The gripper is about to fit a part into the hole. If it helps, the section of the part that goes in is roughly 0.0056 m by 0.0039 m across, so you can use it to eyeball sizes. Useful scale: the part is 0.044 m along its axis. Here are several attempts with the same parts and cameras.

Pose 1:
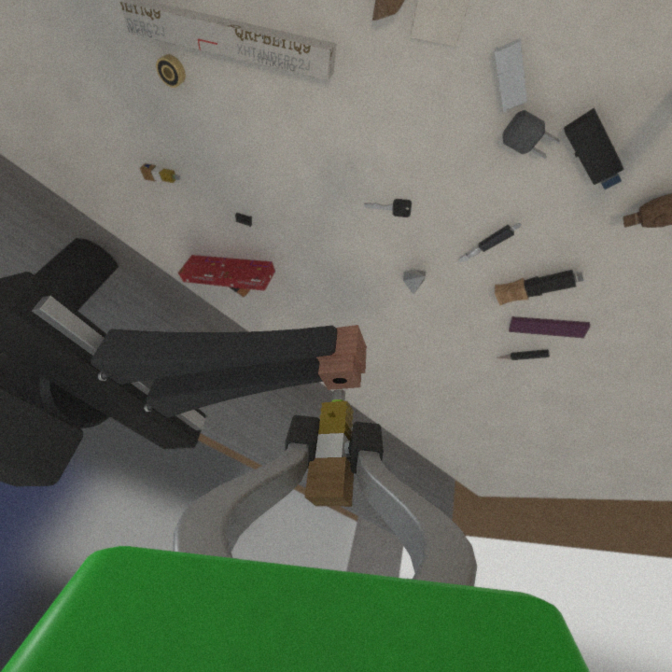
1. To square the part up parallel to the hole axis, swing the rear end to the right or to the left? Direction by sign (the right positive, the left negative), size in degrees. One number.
0.0
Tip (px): (339, 391)
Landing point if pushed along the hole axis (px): (340, 380)
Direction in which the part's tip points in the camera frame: [0.09, -0.78, 0.62]

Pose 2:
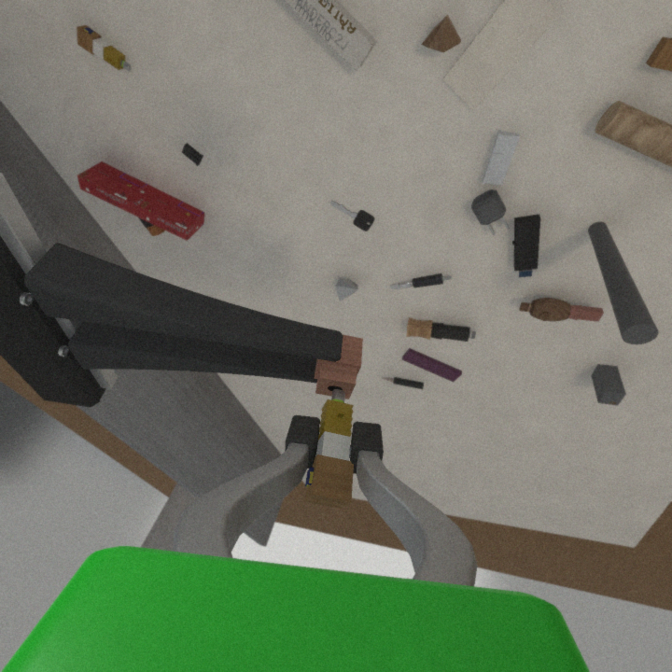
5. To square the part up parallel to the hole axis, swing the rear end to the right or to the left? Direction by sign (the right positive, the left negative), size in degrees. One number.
0.0
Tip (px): (338, 391)
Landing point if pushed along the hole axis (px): (339, 388)
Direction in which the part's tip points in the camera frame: [0.09, -0.77, 0.63]

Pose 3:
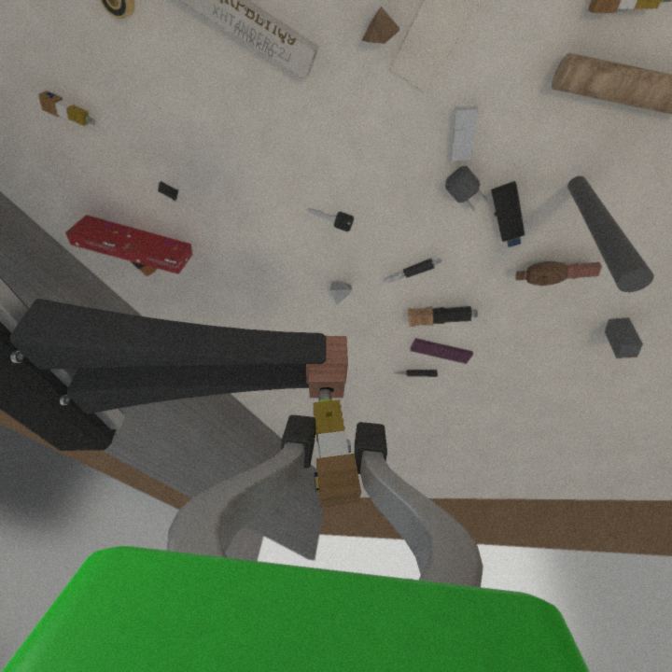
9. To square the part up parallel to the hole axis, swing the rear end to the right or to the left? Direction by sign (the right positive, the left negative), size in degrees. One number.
-7.5
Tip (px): (324, 391)
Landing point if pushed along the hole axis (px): (324, 388)
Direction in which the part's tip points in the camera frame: [-0.15, -0.76, 0.63]

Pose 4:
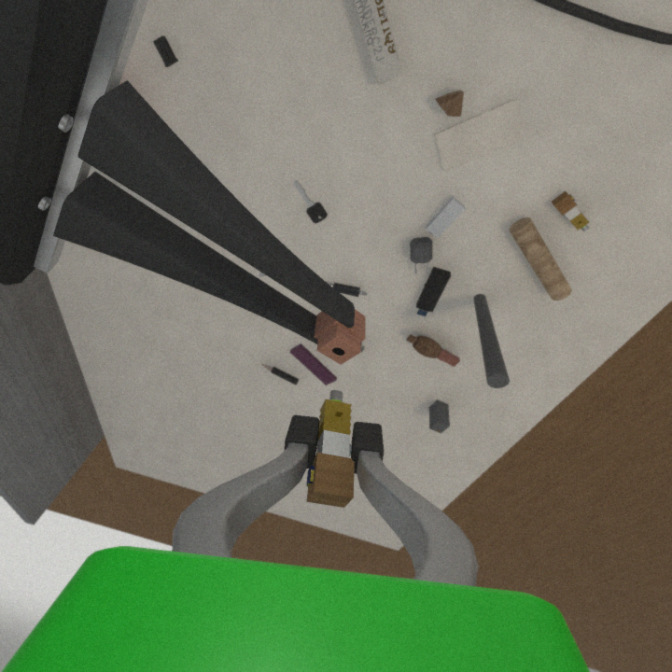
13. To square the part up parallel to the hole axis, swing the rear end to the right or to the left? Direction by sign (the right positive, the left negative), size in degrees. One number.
-0.1
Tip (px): (336, 392)
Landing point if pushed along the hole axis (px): (339, 353)
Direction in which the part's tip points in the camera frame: [0.06, -0.73, 0.68]

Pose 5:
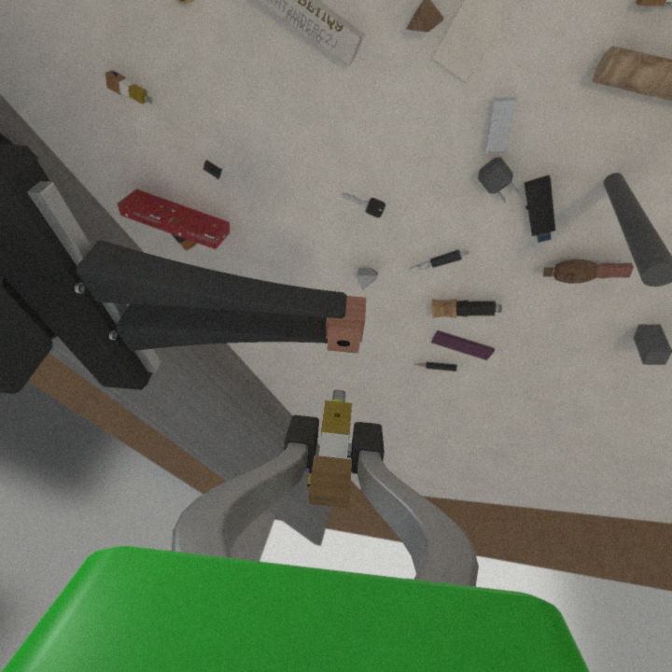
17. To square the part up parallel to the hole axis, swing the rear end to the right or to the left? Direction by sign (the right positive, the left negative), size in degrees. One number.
0.4
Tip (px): (339, 392)
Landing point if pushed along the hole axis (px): (344, 343)
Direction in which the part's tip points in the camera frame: [0.09, -0.77, 0.63]

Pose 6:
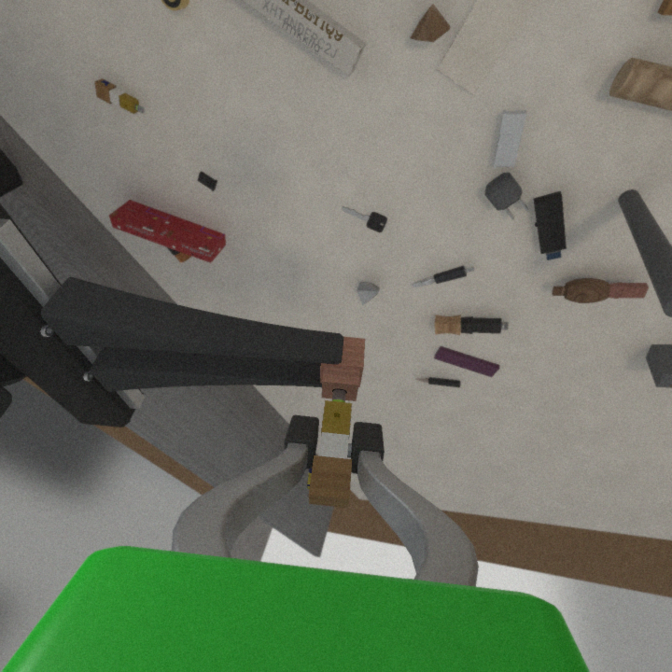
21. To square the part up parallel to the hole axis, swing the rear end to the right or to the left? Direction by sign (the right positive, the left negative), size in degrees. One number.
0.0
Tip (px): (339, 392)
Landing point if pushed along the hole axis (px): (339, 391)
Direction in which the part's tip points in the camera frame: [0.09, -0.77, 0.63]

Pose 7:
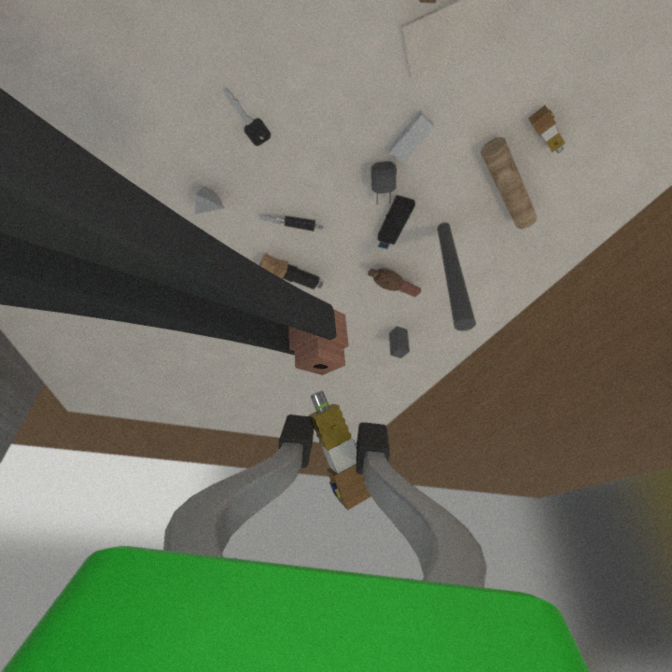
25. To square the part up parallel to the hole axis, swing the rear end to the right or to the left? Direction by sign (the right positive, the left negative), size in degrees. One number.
-18.3
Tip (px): (316, 393)
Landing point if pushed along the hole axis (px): (314, 368)
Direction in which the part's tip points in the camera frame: [-0.38, -0.93, 0.00]

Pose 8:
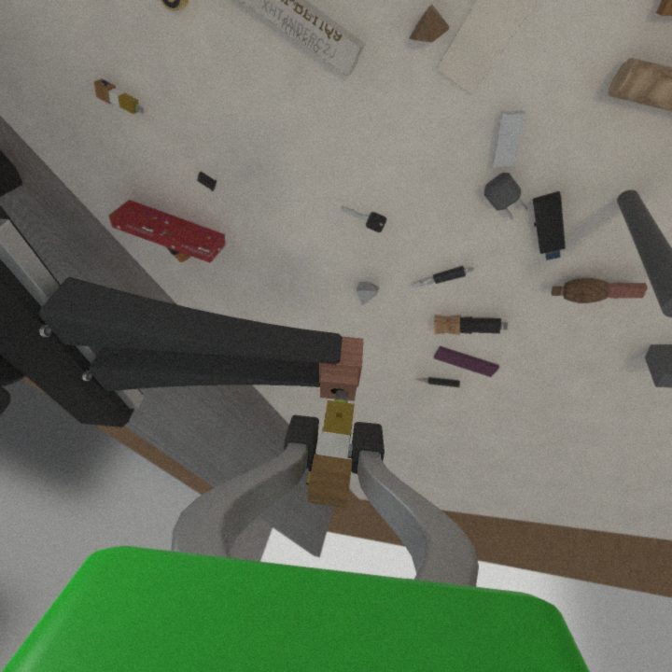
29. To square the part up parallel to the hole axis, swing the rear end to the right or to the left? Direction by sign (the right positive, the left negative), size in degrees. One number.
2.2
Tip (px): (342, 392)
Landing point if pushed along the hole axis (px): (342, 392)
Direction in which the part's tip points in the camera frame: [0.13, -0.75, 0.64]
